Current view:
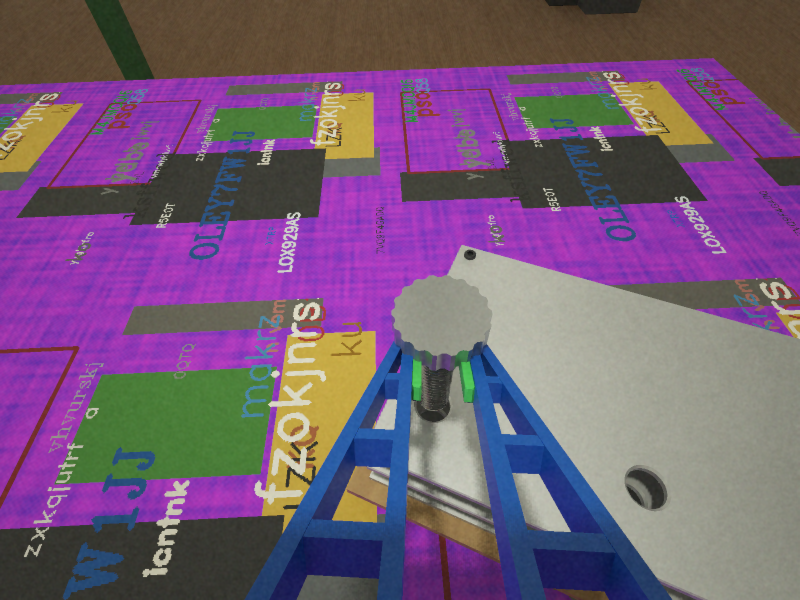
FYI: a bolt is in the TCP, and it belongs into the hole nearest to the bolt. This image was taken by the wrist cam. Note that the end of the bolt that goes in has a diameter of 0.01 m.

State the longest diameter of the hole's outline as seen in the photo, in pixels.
34 px
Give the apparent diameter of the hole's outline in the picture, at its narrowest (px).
32 px
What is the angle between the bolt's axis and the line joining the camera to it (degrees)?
26°
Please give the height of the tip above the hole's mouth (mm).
4 mm
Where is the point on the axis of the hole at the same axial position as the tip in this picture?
(433, 399)
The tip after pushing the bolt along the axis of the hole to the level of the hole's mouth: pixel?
(432, 402)
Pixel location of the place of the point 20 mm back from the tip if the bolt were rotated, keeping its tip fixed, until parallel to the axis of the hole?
(436, 366)
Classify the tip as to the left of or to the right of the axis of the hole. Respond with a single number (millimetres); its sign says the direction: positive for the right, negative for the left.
0
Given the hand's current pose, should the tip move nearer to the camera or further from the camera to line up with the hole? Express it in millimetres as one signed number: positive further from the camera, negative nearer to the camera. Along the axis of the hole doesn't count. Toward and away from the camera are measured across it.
-1
